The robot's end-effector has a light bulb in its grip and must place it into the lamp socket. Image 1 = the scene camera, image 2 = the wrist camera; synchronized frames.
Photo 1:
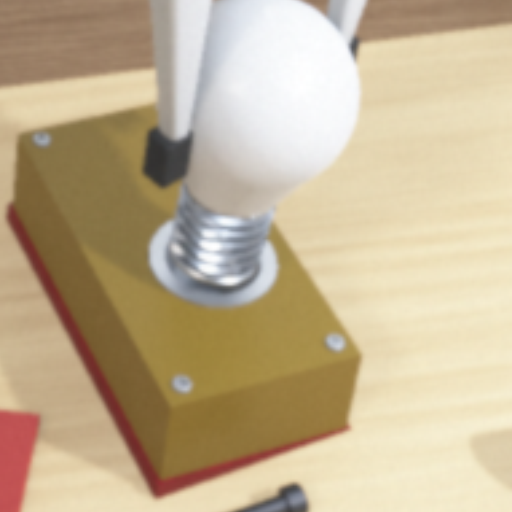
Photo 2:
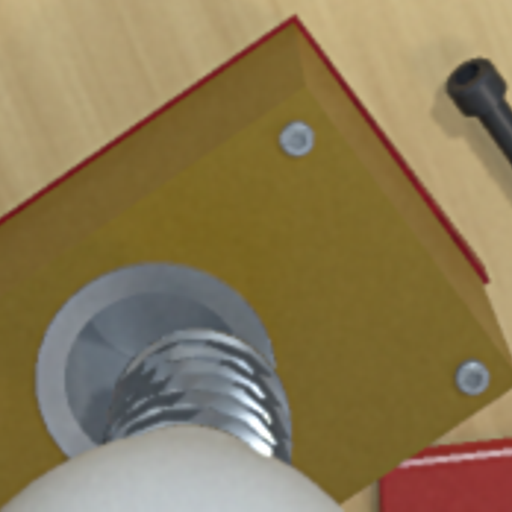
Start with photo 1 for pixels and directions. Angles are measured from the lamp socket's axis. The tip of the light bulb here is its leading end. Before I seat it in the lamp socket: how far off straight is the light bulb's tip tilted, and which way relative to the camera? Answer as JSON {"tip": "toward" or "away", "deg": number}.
{"tip": "toward", "deg": 2.2}

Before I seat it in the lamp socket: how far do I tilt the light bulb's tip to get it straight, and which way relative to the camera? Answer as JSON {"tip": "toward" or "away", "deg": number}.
{"tip": "away", "deg": 2.2}

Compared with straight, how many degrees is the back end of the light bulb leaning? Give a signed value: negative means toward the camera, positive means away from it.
+2.2°

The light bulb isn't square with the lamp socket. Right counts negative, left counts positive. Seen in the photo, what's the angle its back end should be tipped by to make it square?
4.9°

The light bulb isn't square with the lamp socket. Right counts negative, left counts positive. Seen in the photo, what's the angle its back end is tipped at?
-4.9°

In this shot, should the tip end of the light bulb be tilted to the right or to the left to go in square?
It should be tilted to the right.

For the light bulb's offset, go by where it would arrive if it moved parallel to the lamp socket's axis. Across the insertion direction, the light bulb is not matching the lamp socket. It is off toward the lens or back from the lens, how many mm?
Toward the lens, 7 mm.
